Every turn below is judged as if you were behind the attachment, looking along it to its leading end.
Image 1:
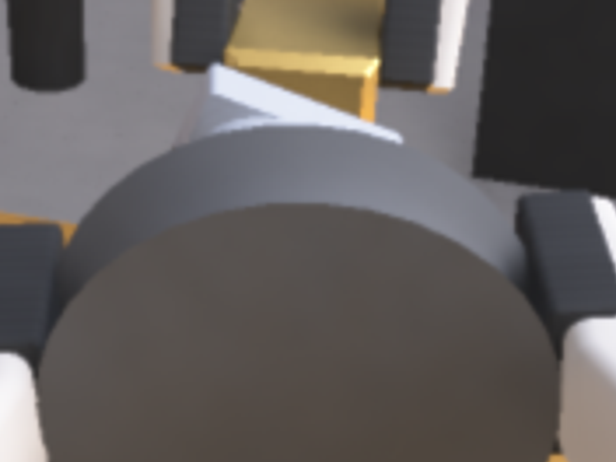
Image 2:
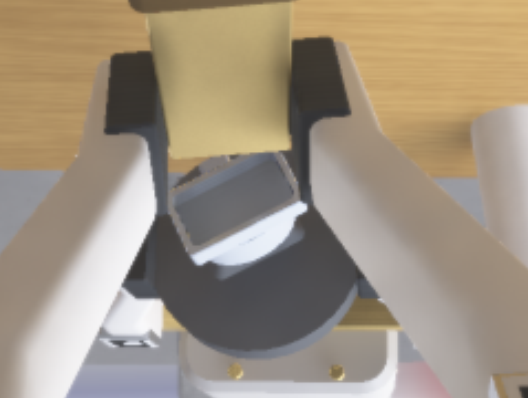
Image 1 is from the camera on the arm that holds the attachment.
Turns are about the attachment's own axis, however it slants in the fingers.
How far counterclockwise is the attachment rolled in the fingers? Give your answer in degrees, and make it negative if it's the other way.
-27

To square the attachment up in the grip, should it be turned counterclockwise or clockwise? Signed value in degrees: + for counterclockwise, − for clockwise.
+27
